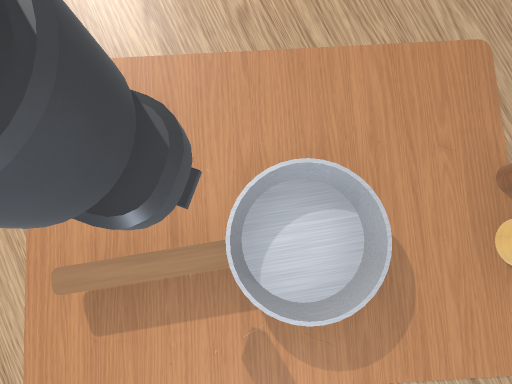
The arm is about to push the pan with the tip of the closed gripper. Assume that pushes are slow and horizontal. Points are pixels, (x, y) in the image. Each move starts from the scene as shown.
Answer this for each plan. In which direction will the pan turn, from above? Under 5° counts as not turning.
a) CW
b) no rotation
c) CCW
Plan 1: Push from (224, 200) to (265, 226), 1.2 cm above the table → b
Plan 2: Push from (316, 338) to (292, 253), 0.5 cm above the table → b
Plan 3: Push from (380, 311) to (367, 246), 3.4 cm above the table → c
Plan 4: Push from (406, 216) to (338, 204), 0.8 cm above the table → c
